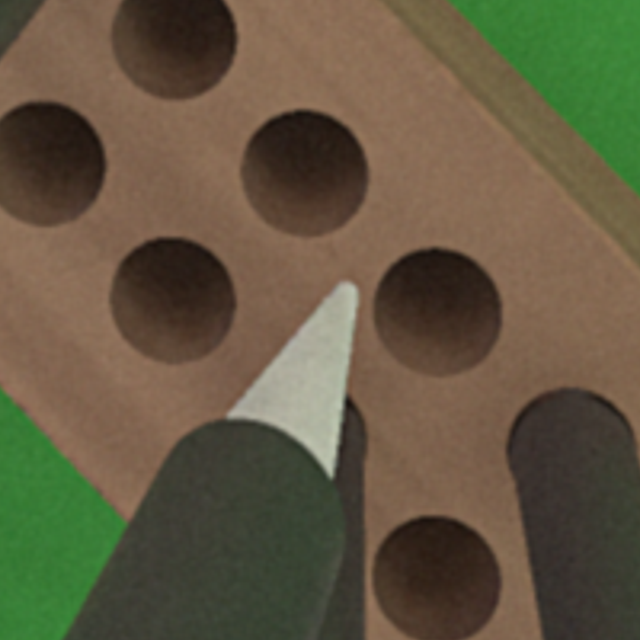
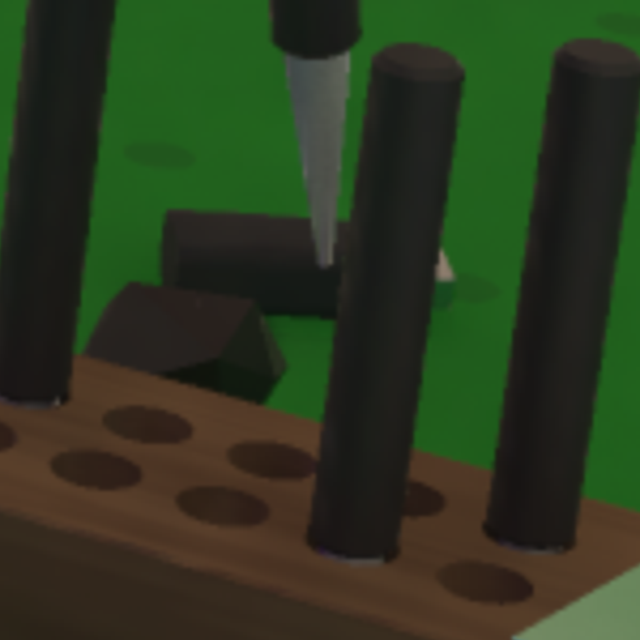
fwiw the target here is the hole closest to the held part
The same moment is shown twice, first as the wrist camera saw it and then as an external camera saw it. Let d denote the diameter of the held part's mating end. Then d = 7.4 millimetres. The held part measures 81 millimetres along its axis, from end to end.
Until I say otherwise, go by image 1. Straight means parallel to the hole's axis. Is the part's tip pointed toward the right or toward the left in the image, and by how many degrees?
Toward the right, 10°

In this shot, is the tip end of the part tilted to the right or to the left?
It's tilted to the right.

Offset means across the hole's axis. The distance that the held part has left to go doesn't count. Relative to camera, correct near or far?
Far

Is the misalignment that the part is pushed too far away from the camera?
No

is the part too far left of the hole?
no
